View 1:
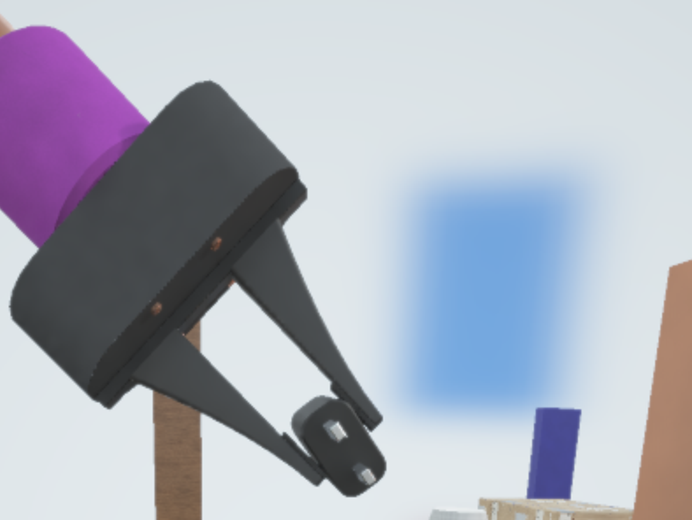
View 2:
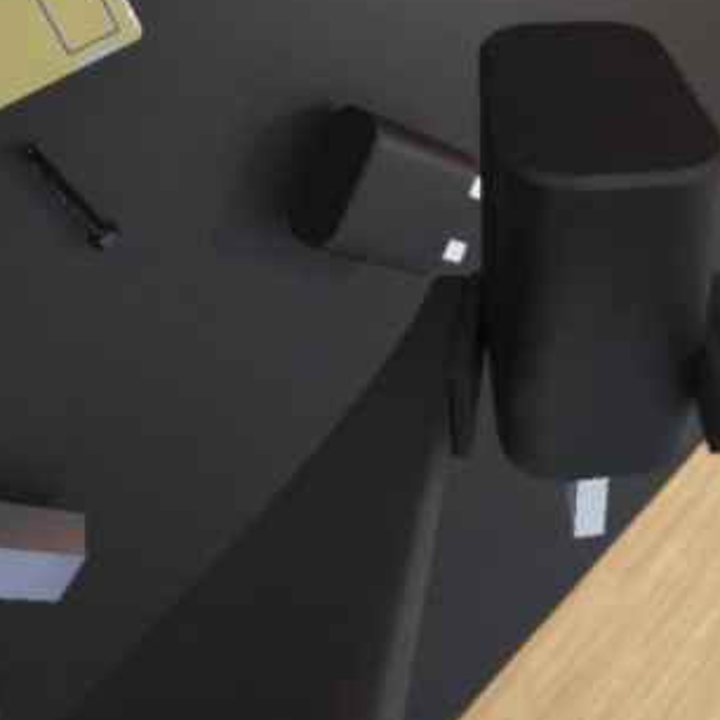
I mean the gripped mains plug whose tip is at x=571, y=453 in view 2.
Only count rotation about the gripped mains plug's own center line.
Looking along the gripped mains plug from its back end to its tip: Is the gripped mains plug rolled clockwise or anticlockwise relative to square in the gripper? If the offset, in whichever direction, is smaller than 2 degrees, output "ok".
Anticlockwise
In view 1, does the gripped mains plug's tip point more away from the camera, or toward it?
Toward
